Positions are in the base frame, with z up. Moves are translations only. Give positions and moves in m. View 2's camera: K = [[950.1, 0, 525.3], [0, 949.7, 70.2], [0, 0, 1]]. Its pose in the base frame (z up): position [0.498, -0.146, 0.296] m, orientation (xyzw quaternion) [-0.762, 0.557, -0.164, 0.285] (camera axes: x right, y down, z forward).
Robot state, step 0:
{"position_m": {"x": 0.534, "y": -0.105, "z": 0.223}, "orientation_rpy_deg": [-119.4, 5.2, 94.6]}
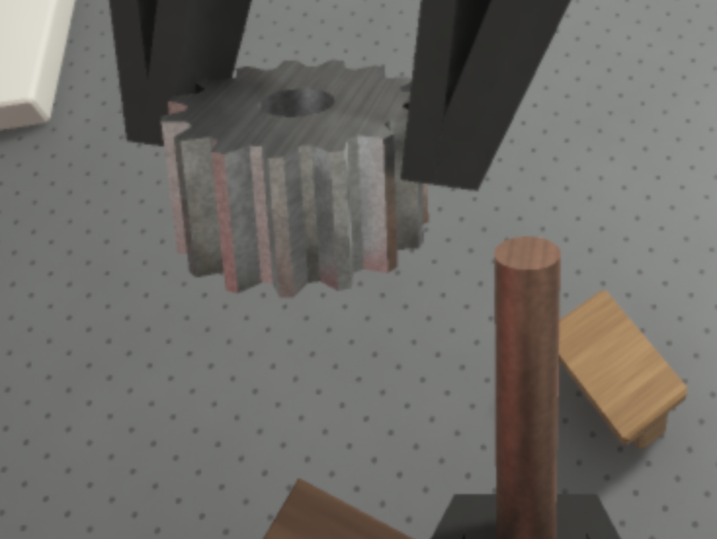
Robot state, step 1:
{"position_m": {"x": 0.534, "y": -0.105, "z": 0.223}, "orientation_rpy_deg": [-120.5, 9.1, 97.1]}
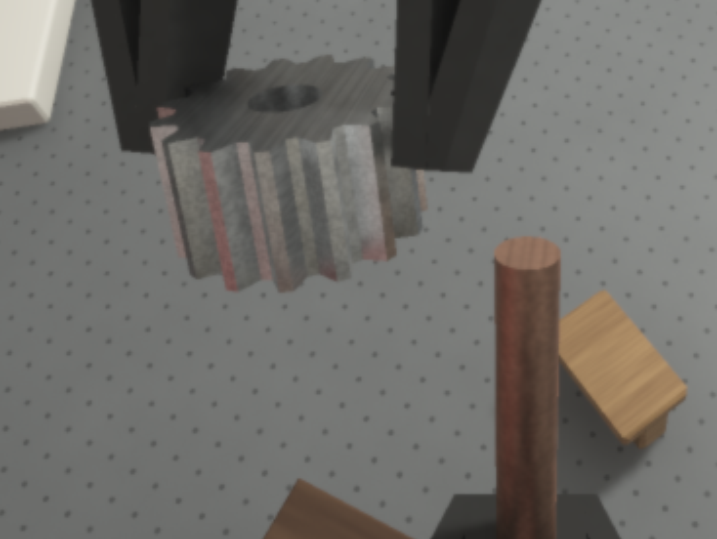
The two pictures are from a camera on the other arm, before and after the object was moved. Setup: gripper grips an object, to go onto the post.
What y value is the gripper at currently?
-0.105 m

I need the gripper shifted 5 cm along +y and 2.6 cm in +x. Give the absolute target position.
{"x": 0.560, "y": -0.055, "z": 0.223}
